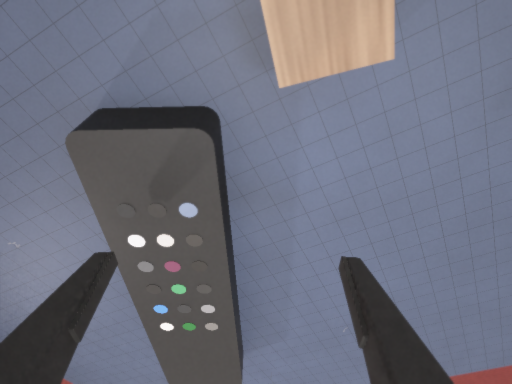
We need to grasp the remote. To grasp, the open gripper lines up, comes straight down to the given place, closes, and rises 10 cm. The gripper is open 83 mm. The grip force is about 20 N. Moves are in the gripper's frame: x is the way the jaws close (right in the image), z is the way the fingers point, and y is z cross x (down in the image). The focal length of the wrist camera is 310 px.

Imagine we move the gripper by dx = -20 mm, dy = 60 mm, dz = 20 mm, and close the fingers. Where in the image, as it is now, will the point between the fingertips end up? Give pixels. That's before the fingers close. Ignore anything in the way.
(197, 305)

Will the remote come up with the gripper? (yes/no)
yes
